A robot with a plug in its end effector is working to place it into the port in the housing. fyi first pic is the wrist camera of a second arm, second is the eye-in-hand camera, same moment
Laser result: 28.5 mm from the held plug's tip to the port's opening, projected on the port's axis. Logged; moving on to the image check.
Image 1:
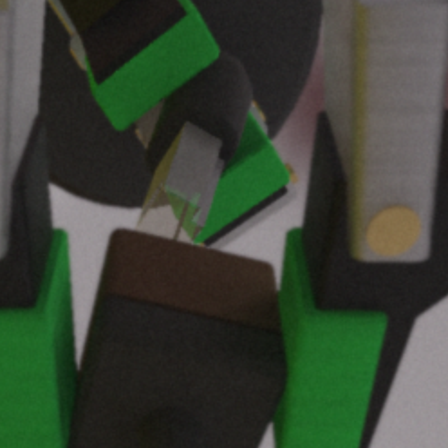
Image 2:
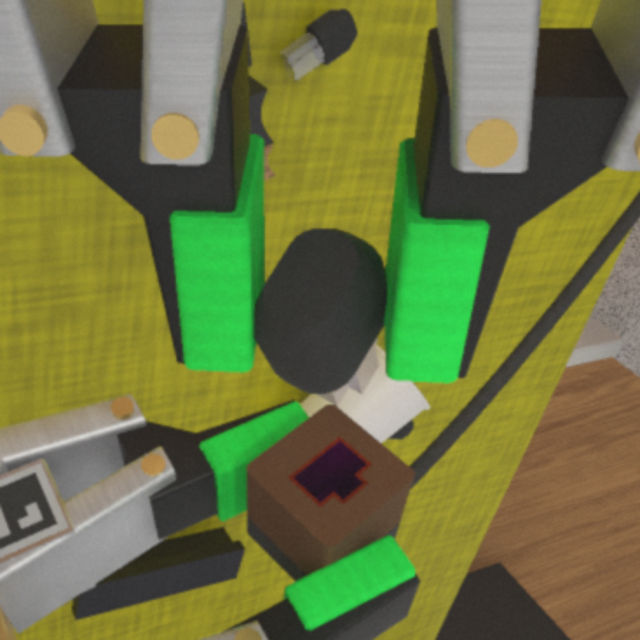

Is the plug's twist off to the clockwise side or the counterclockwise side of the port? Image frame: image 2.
counterclockwise
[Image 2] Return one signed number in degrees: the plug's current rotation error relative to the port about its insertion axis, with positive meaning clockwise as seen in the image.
-13
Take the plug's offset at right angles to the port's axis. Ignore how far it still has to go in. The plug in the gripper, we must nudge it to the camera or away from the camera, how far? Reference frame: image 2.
To the camera, 0.8 mm.
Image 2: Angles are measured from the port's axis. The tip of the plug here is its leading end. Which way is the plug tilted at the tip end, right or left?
Right
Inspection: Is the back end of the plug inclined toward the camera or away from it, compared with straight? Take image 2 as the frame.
The back end is inclined 24° toward the camera.
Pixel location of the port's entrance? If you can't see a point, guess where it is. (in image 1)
[172, 319]
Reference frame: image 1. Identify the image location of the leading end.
[166, 221]
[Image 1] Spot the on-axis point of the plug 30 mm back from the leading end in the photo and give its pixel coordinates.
[210, 92]
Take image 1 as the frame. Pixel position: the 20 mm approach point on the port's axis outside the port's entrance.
[173, 249]
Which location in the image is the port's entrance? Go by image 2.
[330, 471]
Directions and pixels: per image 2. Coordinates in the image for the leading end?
[338, 363]
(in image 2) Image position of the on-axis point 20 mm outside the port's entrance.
[340, 403]
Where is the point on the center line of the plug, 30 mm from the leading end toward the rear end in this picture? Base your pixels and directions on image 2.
[313, 286]
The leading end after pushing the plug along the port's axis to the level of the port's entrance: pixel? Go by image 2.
[324, 466]
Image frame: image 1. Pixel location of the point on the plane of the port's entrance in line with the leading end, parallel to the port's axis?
[162, 317]
